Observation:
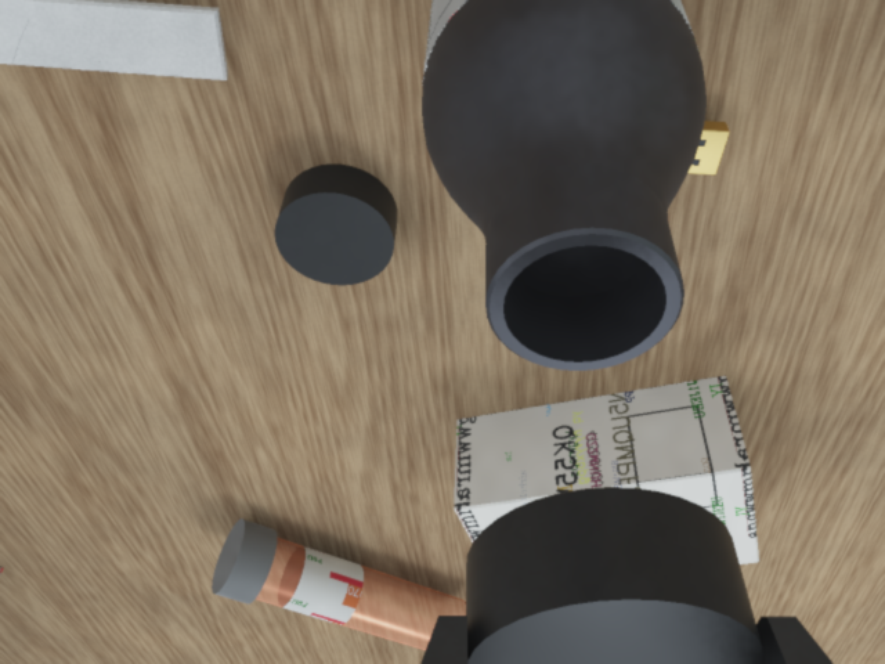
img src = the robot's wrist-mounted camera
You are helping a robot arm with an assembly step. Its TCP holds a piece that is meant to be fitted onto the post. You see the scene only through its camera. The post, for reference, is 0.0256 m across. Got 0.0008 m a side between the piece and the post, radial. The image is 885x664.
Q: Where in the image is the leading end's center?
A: [597, 562]
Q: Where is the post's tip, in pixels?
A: [584, 307]
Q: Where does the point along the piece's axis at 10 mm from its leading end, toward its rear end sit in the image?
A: [609, 647]
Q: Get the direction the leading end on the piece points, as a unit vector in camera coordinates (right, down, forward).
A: [0.01, -0.69, 0.72]
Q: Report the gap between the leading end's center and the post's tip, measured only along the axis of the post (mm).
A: 29.4 mm
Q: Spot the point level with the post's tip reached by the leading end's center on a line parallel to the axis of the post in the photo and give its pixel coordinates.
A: [578, 370]
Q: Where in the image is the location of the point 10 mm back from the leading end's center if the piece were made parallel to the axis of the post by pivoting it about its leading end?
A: [606, 648]
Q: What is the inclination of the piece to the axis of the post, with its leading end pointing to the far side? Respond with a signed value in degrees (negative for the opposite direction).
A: 1
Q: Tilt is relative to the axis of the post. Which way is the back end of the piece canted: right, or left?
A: It's canted right.
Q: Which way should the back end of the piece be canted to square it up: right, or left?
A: It should be canted left.
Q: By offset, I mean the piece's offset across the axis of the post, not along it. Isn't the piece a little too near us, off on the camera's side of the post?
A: No
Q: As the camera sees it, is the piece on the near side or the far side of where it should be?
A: the far side
